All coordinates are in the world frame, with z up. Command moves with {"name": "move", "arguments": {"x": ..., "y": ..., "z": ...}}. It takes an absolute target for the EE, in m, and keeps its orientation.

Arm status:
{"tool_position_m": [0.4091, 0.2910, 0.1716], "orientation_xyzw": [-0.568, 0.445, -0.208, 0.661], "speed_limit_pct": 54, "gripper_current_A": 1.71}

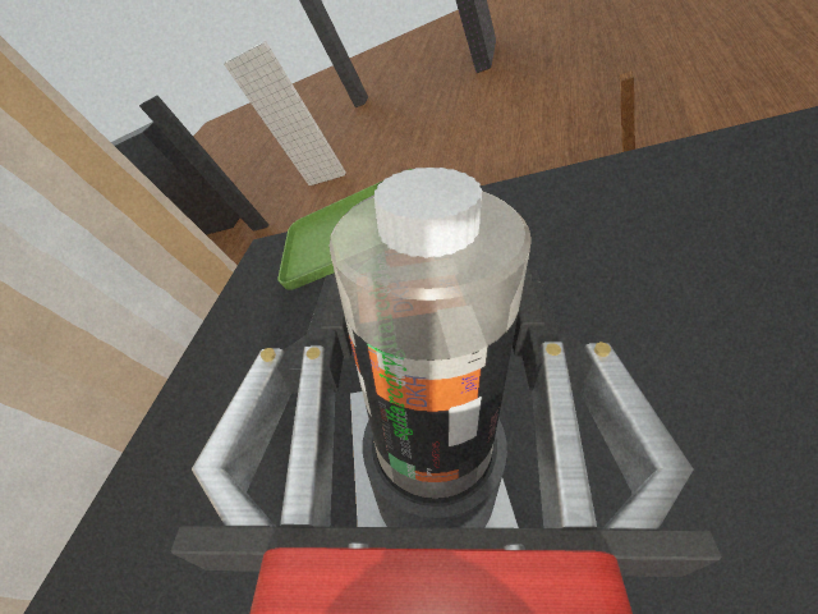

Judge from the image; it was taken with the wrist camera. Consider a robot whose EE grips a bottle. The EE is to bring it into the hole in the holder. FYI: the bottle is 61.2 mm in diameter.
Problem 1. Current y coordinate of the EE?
0.2910 m
